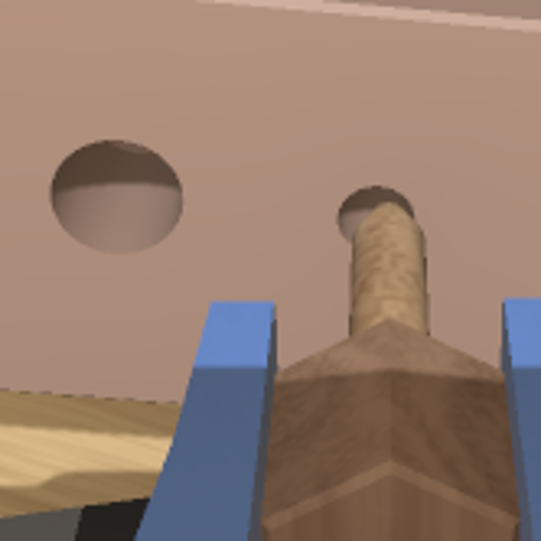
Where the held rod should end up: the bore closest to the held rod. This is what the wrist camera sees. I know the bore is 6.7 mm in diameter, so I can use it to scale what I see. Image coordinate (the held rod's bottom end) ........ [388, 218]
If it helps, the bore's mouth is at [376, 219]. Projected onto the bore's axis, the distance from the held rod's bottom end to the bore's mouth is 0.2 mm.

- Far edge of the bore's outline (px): [376, 252]
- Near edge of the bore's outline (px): [376, 186]
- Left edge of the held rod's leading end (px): [370, 218]
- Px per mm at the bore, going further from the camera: 9.9
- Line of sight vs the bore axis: 34.3°
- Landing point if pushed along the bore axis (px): [388, 217]
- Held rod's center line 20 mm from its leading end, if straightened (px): [389, 375]
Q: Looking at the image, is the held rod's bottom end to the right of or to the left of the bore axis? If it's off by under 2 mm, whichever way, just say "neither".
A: neither
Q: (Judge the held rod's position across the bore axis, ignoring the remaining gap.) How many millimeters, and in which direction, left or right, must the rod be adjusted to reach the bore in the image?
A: 1.1 mm, left
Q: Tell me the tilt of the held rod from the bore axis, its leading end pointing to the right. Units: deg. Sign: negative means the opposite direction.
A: 0.0
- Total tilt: 0.0°
